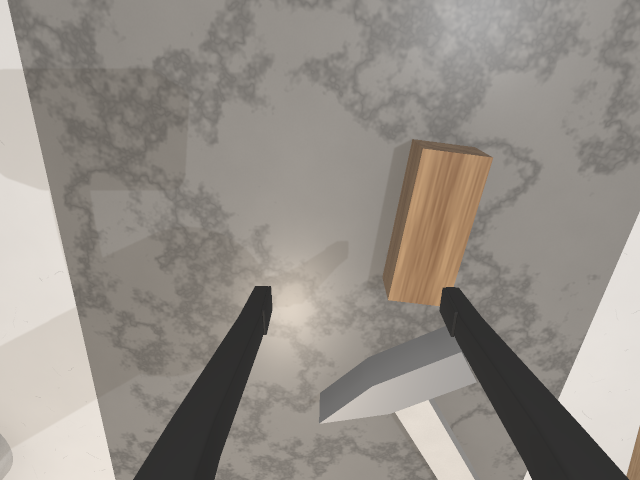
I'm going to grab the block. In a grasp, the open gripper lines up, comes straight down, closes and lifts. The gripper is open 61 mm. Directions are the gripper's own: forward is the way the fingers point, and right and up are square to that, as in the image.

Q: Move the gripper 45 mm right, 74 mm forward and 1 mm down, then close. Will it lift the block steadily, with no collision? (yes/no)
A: yes

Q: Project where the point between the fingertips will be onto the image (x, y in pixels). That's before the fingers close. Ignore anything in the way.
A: (431, 224)

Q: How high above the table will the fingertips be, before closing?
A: 15 mm

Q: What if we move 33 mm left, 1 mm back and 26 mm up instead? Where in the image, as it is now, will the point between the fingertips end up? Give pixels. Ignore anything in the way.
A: (259, 234)

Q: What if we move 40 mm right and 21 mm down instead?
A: (459, 345)

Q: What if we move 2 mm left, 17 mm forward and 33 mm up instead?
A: (351, 197)

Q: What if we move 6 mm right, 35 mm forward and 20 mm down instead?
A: (363, 293)
